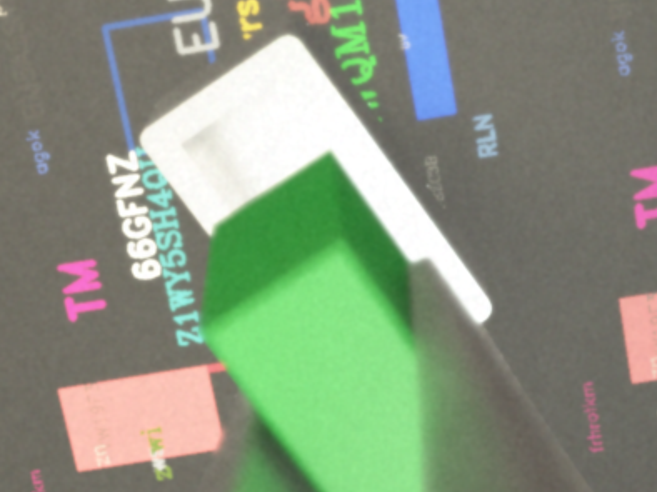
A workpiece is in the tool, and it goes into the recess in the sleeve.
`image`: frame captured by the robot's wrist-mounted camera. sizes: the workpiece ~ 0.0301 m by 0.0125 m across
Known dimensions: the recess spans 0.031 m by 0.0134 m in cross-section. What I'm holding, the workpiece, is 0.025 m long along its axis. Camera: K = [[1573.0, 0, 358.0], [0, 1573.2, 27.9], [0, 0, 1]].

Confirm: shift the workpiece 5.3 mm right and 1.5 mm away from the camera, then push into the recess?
No. That move goes the wrong way. Swing the workpiece's rear end 3.2° left and 2.2° away from the camera, pivoting on its leading end. Move the workpiece 5.3 mm left and 1.5 mm away from the camera. Then push it straight in.
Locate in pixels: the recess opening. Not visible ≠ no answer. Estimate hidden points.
(317, 225)
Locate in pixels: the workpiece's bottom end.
(367, 316)
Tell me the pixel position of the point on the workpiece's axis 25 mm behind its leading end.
(386, 446)
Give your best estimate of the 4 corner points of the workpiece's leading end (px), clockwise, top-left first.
(222, 223), (329, 153), (507, 405), (404, 471)
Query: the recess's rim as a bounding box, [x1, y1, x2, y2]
[179, 73, 452, 369]
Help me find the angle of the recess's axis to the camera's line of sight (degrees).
21.0°
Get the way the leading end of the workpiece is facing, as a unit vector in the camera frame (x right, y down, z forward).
[-0.05, -0.20, 0.98]
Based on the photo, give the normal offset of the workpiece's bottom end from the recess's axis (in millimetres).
5.5 mm
